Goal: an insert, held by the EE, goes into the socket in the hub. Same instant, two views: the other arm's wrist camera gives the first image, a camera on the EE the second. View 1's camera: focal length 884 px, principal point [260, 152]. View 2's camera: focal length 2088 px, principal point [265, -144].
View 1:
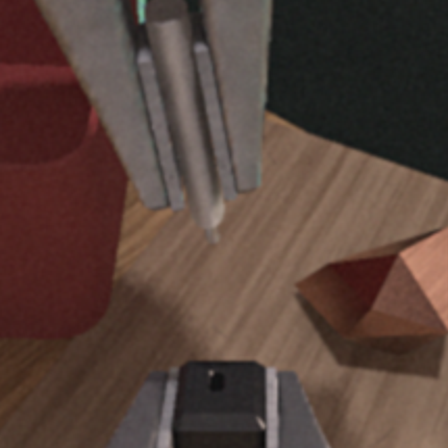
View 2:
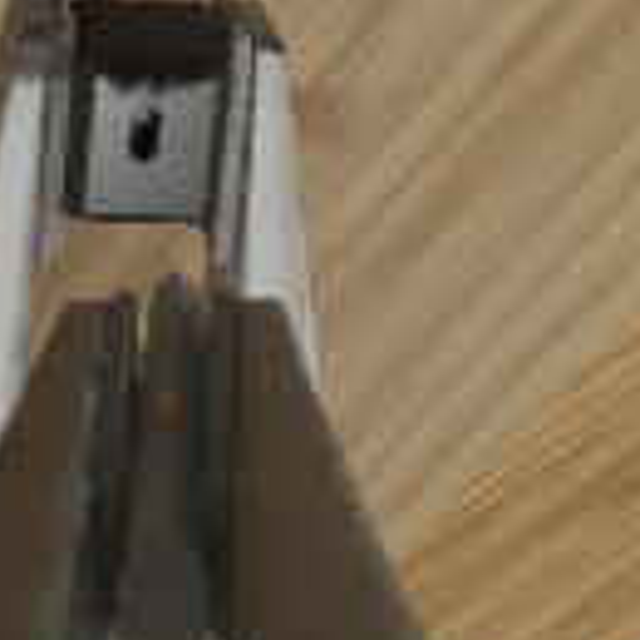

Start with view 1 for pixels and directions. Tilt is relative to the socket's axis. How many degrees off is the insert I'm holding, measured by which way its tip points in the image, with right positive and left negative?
9°

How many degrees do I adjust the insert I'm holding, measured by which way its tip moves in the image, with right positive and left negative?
-9°
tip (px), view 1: [212, 235]
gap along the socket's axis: 28.1 mm
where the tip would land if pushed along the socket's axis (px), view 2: [142, 149]

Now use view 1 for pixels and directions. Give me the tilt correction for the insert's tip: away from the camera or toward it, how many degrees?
Toward the camera, 4°

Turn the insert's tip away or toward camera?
toward
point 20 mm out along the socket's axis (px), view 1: [214, 276]
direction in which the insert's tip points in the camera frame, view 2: [-0.01, -0.36, 0.93]
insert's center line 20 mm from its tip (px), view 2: [171, 456]
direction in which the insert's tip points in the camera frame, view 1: [0.15, 0.87, 0.46]
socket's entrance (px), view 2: [145, 134]

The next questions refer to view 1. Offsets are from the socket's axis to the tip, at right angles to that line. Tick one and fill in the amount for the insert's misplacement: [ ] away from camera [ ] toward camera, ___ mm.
Toward camera, 1.5 mm

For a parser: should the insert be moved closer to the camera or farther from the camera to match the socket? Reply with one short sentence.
It should be moved farther from the camera.
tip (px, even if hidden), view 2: [180, 299]
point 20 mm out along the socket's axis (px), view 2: [171, 235]
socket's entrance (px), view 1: [217, 380]
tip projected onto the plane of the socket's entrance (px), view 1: [216, 386]

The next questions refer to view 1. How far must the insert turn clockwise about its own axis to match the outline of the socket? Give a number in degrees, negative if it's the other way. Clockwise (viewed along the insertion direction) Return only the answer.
7
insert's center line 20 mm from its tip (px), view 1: [187, 117]
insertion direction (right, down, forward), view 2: [-0.16, -0.30, 0.94]
